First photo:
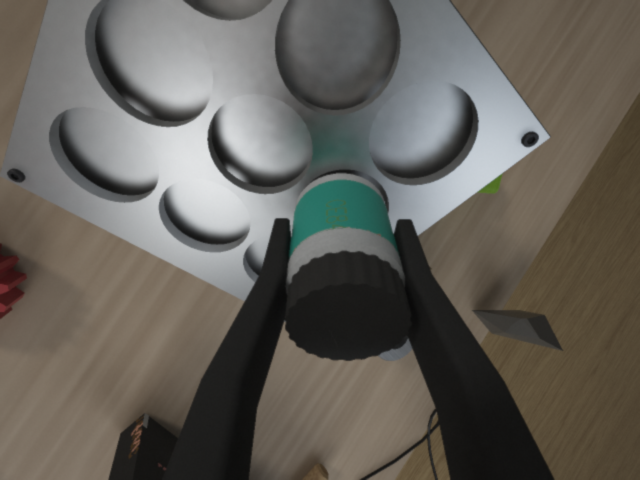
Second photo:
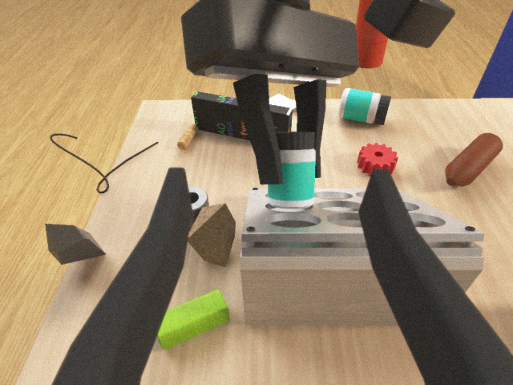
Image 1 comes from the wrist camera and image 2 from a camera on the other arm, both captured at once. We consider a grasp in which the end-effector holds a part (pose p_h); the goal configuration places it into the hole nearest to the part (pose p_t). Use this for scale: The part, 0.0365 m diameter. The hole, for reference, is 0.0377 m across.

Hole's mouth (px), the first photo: [342, 211]
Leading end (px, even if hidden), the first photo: [339, 211]
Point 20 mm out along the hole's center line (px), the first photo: [345, 242]
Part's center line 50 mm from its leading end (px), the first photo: [346, 309]
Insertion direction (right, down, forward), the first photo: [0.01, -0.63, 0.78]
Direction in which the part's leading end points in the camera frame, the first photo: [0.01, -0.63, 0.78]
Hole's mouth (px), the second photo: [289, 205]
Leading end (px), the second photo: [290, 204]
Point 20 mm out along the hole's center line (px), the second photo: [289, 180]
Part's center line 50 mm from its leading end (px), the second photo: [291, 140]
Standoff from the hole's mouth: 0.0013 m
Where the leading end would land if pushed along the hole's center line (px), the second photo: [290, 205]
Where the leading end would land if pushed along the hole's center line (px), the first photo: [339, 209]
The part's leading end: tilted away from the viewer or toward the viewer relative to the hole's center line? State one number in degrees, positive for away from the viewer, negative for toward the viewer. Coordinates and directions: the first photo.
0
